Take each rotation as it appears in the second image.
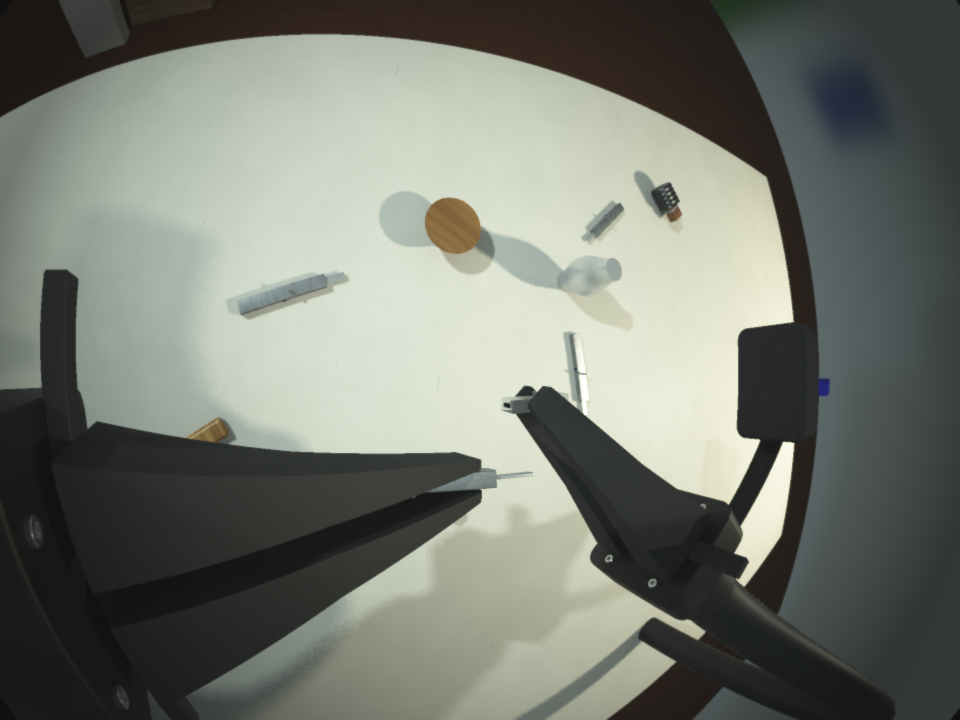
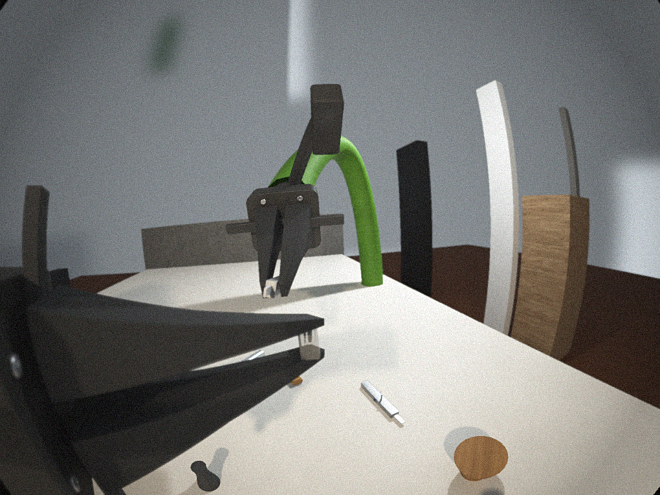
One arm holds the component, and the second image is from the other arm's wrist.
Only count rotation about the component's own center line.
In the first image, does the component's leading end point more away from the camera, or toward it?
away
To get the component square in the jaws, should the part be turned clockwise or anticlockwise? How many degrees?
14° anticlockwise
